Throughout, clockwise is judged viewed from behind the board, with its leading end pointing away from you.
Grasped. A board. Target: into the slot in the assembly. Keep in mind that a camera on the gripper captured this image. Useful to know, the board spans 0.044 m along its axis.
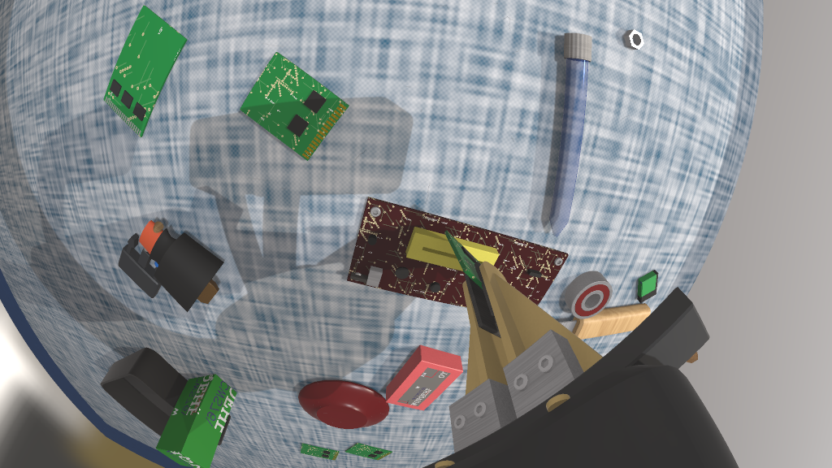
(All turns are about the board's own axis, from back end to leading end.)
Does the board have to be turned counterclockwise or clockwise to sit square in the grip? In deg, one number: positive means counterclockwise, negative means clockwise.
9
